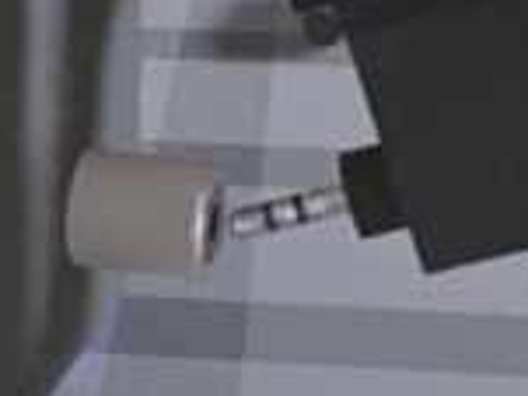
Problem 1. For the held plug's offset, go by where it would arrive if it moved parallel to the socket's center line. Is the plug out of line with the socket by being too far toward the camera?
No

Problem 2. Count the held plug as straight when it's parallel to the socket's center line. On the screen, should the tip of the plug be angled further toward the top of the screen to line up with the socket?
Yes

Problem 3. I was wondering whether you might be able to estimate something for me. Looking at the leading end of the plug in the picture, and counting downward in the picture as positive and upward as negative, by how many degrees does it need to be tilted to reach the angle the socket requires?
-21.1°
